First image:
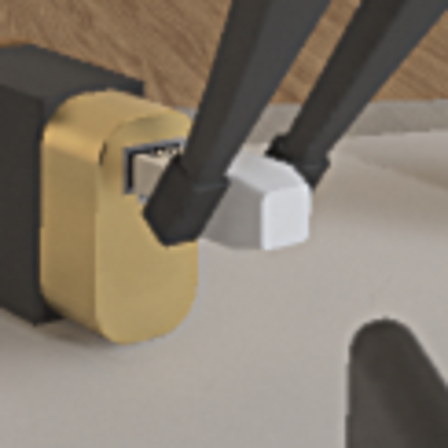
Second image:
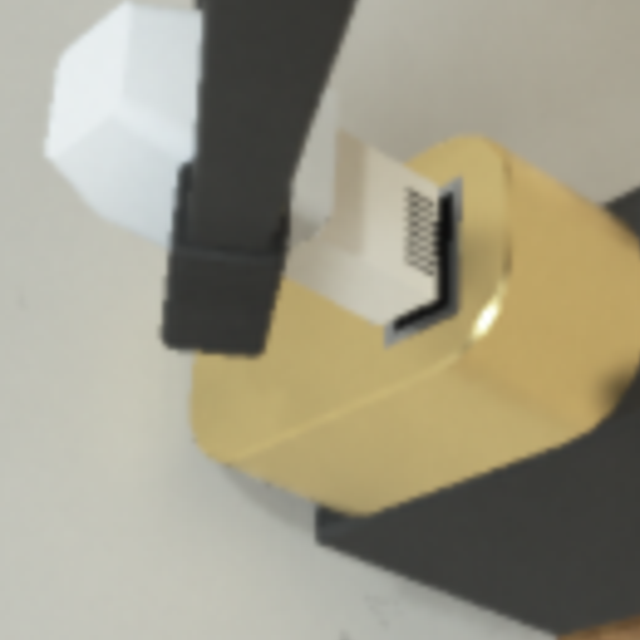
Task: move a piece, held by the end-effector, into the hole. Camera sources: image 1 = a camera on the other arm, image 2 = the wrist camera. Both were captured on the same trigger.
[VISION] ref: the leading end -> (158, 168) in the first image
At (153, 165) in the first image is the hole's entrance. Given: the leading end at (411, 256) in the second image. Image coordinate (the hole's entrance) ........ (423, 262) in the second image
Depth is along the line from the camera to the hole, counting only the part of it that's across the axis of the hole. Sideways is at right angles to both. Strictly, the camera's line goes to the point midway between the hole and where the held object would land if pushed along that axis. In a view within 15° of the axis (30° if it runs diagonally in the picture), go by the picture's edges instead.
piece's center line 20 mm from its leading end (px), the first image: (228, 195)
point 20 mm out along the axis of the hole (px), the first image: (223, 192)
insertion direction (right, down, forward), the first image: [-0.59, -0.14, 0.79]
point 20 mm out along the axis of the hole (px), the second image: (253, 169)
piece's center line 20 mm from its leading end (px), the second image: (239, 162)
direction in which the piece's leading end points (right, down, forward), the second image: [0.79, 0.31, 0.53]
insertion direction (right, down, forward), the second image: [0.79, 0.31, 0.53]
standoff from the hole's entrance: 0.0015 m
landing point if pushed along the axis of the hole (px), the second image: (422, 262)
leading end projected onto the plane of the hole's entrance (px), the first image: (153, 166)
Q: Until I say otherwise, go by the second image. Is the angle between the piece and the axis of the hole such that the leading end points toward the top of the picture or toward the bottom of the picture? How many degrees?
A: 0 deg
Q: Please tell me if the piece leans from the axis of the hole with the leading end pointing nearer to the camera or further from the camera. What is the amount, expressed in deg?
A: 0 deg
